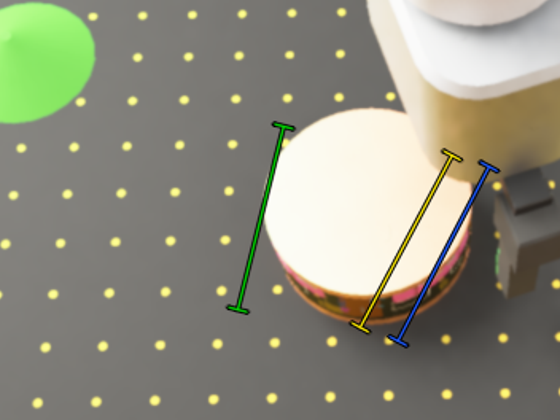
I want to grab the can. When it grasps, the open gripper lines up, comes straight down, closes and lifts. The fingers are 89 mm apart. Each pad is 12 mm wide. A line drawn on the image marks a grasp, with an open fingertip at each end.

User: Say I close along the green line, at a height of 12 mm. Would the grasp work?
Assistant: No.
